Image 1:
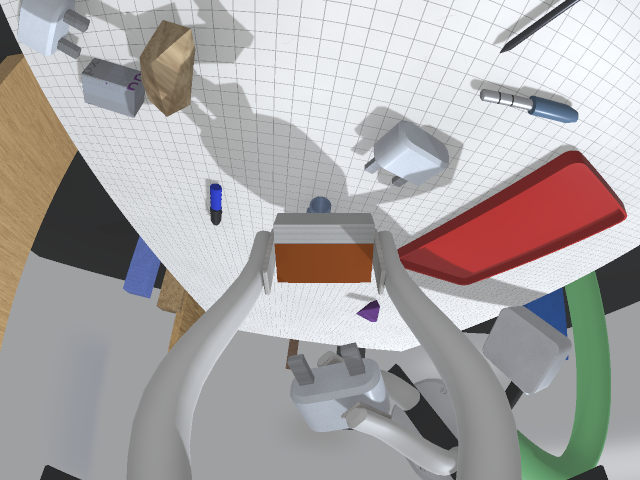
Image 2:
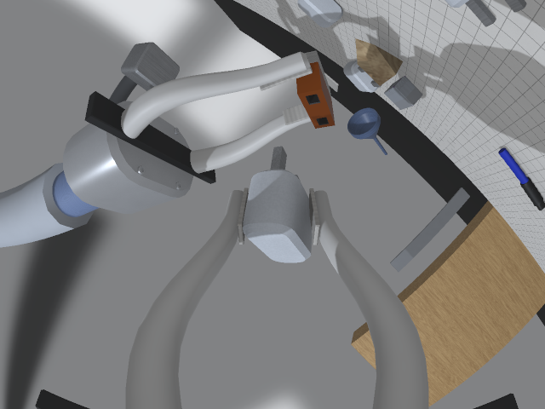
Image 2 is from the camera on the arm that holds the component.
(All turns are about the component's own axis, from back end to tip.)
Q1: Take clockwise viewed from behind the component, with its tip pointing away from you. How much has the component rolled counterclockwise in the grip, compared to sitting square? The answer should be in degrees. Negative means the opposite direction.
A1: +20
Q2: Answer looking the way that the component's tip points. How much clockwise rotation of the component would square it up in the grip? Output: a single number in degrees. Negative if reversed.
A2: +20
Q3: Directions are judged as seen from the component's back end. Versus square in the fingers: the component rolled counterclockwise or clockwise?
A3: counterclockwise
